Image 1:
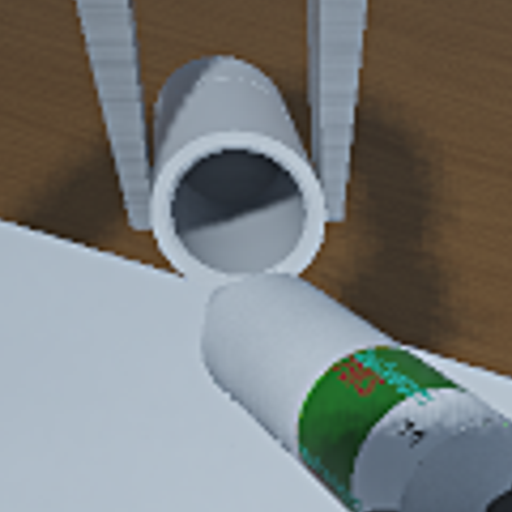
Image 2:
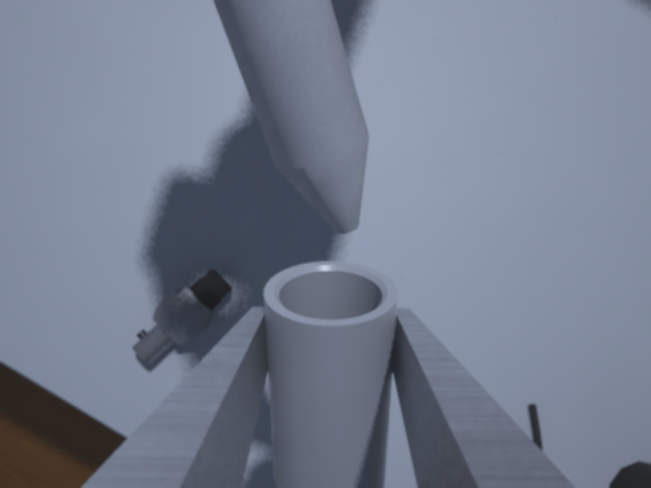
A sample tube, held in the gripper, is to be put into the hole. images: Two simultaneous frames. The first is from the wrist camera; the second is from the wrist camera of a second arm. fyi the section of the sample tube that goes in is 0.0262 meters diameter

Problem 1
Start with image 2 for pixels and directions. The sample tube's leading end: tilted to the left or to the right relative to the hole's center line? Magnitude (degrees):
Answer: Right, 18 degrees

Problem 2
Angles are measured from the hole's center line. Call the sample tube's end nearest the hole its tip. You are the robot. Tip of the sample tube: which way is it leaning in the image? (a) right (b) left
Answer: a

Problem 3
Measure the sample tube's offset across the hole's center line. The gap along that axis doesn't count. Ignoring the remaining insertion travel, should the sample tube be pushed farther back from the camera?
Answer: No.

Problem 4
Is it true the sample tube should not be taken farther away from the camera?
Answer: Yes

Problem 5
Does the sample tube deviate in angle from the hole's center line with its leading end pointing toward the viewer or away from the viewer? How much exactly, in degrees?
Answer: Away, 1 degree
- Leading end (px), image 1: [224, 301]
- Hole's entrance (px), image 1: [240, 215]
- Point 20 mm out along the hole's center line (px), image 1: [245, 243]
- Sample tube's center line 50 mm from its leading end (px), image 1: [326, 384]
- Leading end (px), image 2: [347, 228]
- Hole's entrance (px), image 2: [330, 289]
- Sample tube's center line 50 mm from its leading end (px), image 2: [288, 48]
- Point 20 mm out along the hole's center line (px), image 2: [331, 218]
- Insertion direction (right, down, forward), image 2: [0.00, 0.92, 0.38]
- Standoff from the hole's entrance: 0.012 m
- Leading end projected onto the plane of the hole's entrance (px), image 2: [346, 265]
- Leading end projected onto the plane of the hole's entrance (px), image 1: [221, 283]
